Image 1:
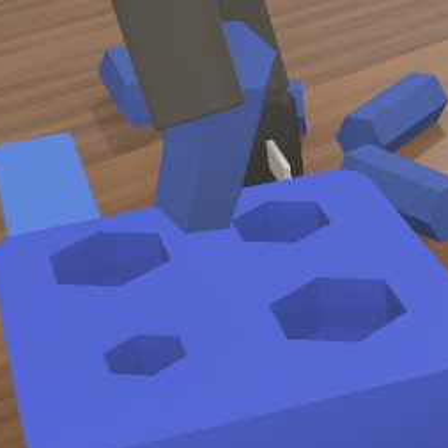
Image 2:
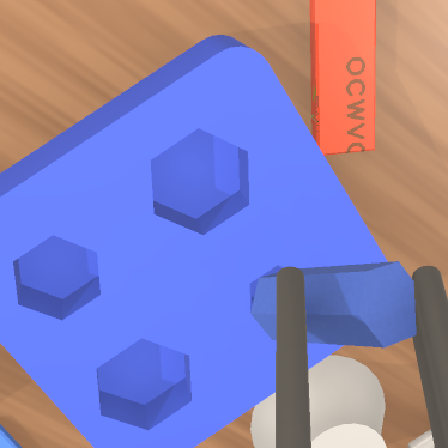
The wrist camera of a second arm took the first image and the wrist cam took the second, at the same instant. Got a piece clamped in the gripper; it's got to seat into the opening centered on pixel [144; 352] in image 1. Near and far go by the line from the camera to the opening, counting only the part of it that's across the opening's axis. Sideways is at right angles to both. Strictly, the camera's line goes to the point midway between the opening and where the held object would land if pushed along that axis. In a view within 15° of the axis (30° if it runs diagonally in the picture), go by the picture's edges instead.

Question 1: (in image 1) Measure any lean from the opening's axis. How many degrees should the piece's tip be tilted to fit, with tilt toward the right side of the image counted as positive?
12°
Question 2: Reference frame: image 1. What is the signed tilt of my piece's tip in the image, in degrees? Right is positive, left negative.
-12°
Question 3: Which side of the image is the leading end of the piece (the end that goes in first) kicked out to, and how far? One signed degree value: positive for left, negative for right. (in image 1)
12°
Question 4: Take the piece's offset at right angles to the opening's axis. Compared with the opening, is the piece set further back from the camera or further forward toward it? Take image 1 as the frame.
Further back
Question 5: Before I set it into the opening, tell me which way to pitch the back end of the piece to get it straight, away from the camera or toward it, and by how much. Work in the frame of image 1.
Away from the camera by 29°
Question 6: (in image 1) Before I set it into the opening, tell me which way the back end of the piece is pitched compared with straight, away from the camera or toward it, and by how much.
Toward the camera by 29°
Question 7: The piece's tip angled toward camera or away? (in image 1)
away
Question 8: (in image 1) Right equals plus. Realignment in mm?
-12.6 mm
